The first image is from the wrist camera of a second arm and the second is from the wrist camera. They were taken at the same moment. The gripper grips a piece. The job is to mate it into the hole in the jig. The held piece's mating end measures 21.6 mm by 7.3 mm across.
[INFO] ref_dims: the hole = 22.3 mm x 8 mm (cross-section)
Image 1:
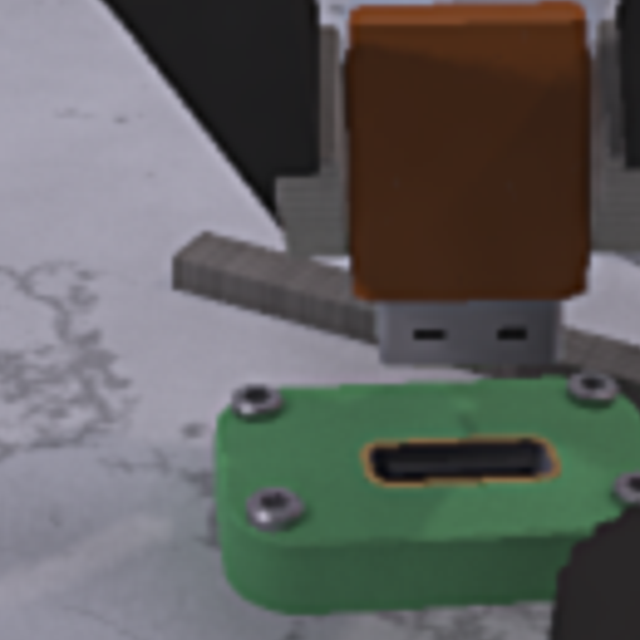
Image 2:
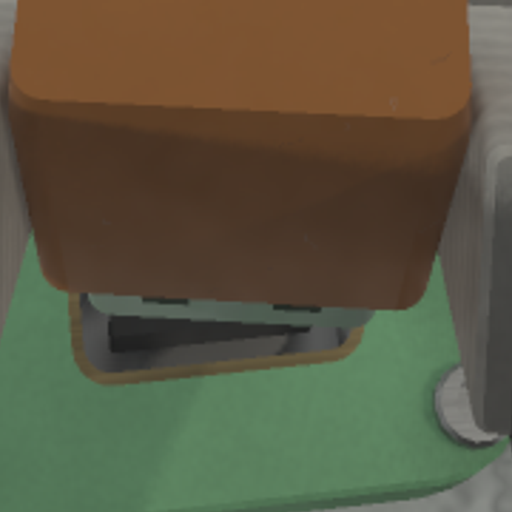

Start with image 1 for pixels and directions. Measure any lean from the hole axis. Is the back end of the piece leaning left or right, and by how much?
Left, 4.9°

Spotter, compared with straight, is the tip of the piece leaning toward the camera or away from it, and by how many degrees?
Toward the camera, 6.7°

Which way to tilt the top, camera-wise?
Toward the camera.

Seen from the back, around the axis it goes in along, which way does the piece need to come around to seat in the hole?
Counterclockwise

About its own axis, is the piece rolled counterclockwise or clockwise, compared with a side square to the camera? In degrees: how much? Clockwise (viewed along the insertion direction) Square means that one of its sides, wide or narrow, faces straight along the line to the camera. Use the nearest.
1.1 degrees counterclockwise
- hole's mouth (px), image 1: (461, 460)
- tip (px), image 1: (470, 353)
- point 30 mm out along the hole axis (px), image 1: (479, 242)
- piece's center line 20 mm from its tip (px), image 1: (468, 193)
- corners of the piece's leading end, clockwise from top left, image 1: (379, 342), (559, 340), (564, 365), (378, 367)
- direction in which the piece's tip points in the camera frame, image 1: [0.03, 0.94, 0.33]
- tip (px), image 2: (232, 273)
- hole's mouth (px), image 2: (216, 310)
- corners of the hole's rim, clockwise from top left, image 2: (77, 274), (340, 247), (356, 346), (86, 376)
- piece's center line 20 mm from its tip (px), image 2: (235, 171)
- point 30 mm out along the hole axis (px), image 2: (250, 225)
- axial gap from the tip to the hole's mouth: 15.2 mm
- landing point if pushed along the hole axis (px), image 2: (216, 312)
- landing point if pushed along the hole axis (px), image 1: (461, 461)

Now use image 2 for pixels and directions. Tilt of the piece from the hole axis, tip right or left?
right

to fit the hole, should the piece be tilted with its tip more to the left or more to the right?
left
